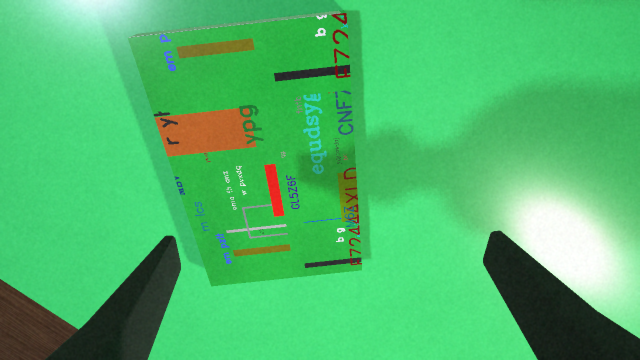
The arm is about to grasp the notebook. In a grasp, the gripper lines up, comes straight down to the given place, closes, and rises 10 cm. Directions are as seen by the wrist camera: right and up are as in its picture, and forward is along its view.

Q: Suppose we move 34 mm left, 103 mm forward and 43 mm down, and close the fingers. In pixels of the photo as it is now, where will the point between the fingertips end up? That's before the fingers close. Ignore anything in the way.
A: (270, 289)

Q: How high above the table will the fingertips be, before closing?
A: 7 mm

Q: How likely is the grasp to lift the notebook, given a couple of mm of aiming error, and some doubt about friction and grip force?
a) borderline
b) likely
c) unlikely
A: c

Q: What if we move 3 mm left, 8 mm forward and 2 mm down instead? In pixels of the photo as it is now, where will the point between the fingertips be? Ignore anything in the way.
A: (326, 249)

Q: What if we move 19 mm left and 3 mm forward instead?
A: (277, 247)

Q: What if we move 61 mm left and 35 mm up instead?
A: (142, 139)

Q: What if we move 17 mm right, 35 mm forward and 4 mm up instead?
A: (372, 224)

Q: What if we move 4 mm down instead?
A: (335, 260)

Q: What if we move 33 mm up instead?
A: (335, 144)

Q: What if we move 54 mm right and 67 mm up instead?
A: (504, 37)
